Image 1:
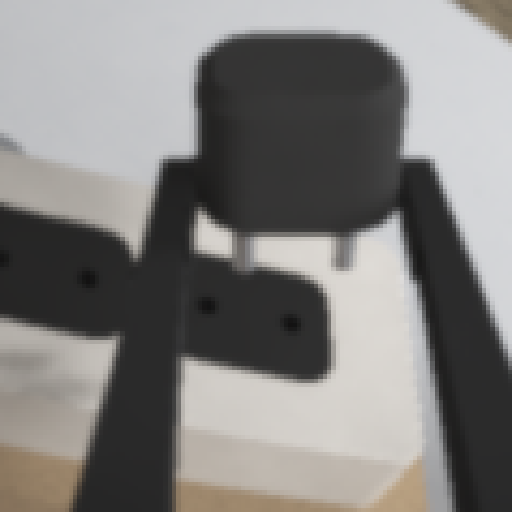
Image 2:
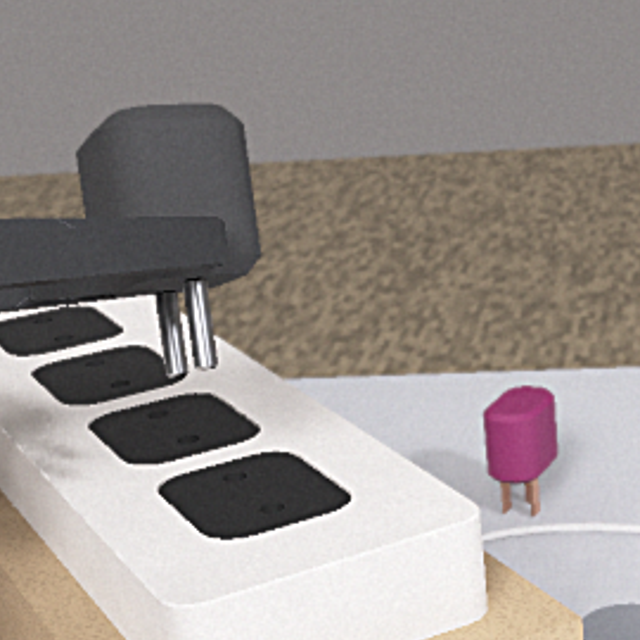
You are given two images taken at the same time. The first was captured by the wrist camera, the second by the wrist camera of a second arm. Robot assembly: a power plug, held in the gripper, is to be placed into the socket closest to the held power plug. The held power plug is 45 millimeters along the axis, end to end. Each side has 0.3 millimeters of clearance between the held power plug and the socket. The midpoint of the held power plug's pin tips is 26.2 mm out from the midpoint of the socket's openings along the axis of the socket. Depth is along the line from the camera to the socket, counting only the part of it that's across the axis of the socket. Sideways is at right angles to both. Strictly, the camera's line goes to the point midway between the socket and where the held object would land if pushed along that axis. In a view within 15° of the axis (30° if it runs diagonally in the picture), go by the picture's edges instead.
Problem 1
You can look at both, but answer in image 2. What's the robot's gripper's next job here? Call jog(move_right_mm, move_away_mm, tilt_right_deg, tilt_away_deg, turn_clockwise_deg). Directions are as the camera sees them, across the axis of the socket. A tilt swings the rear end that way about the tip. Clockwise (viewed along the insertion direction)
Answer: jog(7.7, 2.2, -1, -21, -1)
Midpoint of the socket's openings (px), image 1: (249, 314)
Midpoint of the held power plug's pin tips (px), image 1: (293, 266)
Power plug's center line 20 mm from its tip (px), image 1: (297, 183)
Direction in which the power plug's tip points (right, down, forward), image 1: [0.00, 0.83, 0.56]
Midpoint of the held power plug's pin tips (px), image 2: (191, 372)
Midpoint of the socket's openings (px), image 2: (252, 492)
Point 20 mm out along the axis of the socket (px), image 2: (237, 395)
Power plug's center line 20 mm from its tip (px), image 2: (176, 263)
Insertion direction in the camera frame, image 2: [0.07, 0.88, 0.47]
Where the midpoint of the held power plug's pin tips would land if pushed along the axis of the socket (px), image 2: (214, 502)
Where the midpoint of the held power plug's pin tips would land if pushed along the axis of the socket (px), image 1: (248, 344)
